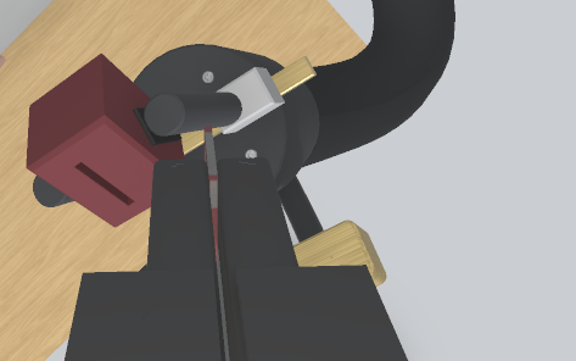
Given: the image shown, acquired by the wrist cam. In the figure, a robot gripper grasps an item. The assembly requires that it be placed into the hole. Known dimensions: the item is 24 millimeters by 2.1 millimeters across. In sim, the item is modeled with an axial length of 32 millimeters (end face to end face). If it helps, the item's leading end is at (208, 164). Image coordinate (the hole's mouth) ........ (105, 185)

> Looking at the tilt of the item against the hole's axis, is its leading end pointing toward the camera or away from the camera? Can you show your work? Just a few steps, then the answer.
Leading end at (208, 164)
30 mm back along its center line: (213, 219)
If it were straight, that would be at (224, 249)
The difference has a component of 24.7 px toward the camera
At about 2.43 px/mm, that's 24.7 / 2.43 = 10.2 mm
Its tail end leans asin(10.2 / 30) = 20° that way, so its leading end points away from the camera
Final answer: away
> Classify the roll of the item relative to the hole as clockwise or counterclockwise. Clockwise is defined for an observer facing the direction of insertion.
clockwise
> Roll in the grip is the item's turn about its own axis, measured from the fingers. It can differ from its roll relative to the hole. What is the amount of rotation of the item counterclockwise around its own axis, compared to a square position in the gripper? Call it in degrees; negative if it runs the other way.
0
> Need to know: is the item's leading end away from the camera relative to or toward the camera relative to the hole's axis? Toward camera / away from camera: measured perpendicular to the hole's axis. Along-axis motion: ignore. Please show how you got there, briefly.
Leading end at (208, 164), hole at (105, 185)
Gap along the axis ≈ 9.5 mm
Pushed straight in, it lands at (203, 141)
Its miss has a component of 32.7 px toward the camera
Scale that way ≈ 2.31 px/mm
Offset = 32.7 / 2.31 = 14.2 mm
Final answer: toward
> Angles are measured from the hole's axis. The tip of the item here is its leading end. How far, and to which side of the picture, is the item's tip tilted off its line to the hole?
5° to the right
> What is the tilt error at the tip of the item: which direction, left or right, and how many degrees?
Right, 5°
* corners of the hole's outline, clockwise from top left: (74, 167), (81, 162), (134, 202), (128, 205)
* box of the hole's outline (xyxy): [74, 162, 134, 205]
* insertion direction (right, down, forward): [-0.12, -0.76, 0.64]
